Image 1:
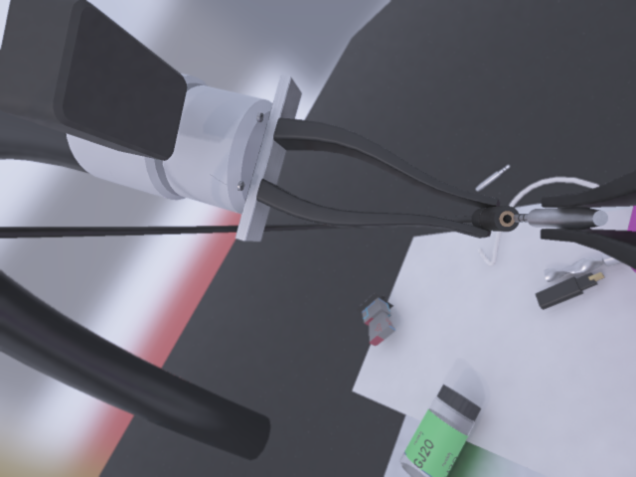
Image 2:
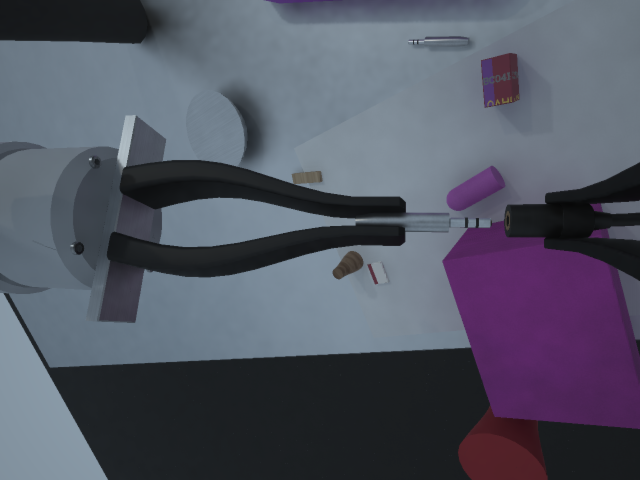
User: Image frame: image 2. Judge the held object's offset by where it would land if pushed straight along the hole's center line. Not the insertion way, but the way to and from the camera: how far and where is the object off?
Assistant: 1 mm too far from the camera
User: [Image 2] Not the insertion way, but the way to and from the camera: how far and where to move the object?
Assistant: 1 mm closer to the camera
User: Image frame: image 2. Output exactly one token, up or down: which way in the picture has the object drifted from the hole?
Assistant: down
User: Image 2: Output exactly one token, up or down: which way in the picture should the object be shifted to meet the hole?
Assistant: up
